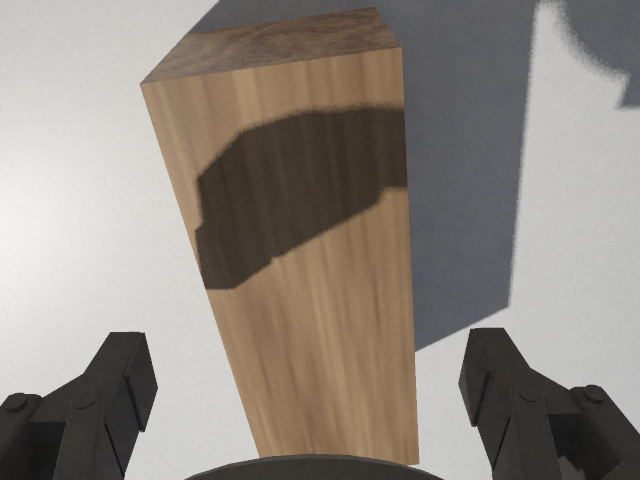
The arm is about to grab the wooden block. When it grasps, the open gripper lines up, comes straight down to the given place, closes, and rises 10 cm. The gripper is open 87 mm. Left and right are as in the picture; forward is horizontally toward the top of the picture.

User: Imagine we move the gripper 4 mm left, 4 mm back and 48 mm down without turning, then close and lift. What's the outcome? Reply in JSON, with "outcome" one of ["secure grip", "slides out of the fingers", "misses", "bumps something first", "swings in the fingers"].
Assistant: {"outcome": "secure grip"}
